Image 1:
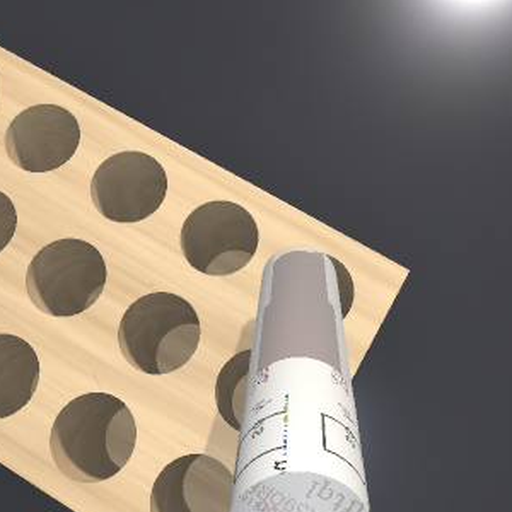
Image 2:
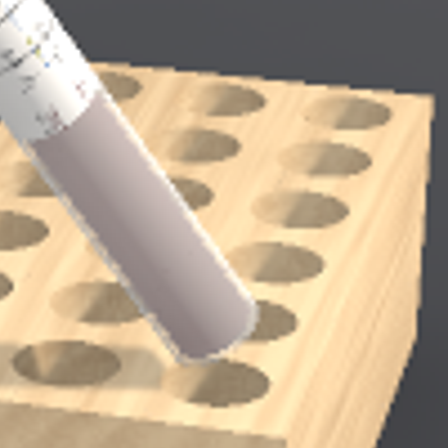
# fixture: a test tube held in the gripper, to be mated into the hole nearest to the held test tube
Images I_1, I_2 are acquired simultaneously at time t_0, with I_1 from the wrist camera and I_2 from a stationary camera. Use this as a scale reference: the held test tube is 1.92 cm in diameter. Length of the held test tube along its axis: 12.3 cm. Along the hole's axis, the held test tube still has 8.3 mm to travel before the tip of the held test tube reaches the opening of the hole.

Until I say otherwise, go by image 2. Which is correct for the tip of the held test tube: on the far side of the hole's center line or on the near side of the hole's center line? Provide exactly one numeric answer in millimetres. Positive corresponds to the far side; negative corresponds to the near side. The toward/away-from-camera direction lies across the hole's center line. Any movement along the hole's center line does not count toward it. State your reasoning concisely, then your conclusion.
Leading end at (218, 334), hole at (214, 382)
Gap along the axis ≈ 8.3 mm
Pushed straight in, it lands at (216, 372)
Its miss has a component of 9.8 px to the far side
Scale that way ≈ 2.21 px/mm
Offset = 9.8 / 2.21 = 4.4 mm
Answer: 4.4
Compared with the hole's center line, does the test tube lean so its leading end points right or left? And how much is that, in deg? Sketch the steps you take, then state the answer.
Leading end at (218, 334)
50 mm back along its center line: (86, 150)
If it were straight, that would be at (228, 97)
The difference has a component of 139.6 px left
At about 5.27 px/mm, that's 139.6 / 5.27 = 26.5 mm
Its tail end leans asin(26.5 / 50) = 32° that way, so its leading end points right
Answer: 32° right
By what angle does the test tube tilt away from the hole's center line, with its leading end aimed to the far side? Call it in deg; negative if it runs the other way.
12
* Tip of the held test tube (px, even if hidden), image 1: (299, 278)
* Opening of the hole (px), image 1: (314, 291)
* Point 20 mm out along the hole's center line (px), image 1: (316, 274)
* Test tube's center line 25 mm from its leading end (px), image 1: (299, 319)
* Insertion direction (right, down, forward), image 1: [-0.01, 0.32, 0.95]
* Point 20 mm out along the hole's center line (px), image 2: (218, 289)
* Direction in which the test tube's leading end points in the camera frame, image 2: [0.56, 0.70, 0.44]
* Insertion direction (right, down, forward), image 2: [0.01, 0.91, 0.42]
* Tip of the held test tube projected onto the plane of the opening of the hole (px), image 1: (298, 284)
